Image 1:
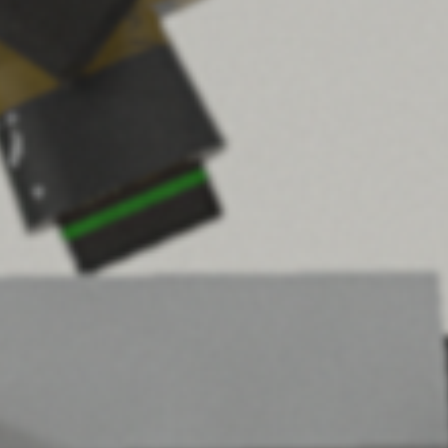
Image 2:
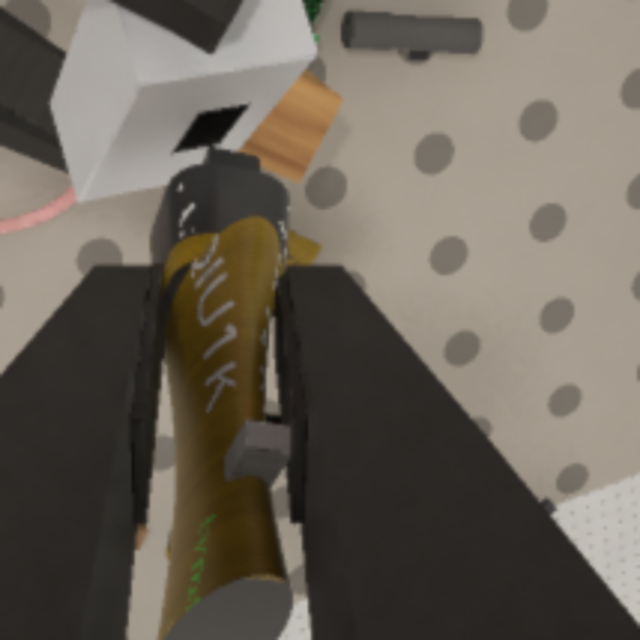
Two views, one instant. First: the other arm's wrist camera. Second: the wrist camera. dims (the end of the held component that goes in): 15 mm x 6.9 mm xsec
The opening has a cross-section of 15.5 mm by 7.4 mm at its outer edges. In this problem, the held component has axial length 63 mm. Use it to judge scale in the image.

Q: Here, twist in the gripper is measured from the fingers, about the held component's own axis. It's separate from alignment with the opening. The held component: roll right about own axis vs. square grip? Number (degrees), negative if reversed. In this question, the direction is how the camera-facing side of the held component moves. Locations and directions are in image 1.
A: -15
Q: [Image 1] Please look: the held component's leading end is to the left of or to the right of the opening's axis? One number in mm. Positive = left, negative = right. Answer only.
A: 0.8
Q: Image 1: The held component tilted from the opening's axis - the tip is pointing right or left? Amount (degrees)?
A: 23° right
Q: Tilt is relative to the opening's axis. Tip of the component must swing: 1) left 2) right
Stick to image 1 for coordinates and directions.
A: 1
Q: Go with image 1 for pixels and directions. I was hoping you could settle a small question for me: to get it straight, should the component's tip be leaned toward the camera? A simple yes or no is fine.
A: Yes
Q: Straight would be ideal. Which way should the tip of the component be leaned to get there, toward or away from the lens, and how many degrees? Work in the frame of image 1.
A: Toward the lens, 23°
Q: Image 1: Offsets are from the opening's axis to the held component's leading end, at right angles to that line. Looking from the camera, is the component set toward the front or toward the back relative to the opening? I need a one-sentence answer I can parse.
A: It is set toward the front.
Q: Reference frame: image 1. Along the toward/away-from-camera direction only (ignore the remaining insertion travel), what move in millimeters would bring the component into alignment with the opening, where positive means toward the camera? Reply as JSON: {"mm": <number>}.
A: {"mm": -1.4}
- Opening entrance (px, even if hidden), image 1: (162, 335)
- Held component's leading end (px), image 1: (152, 248)
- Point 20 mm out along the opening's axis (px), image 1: (159, 146)
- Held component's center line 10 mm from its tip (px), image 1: (109, 151)
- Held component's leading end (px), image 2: (218, 187)
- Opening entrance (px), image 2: (209, 129)
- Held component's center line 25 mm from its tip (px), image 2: (218, 340)
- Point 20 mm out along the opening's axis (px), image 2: (251, 269)
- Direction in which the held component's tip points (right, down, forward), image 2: [-0.03, -0.81, 0.58]
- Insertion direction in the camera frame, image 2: [-0.28, -0.95, 0.11]
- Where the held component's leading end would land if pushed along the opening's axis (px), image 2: (201, 129)
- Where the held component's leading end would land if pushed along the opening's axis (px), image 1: (153, 329)
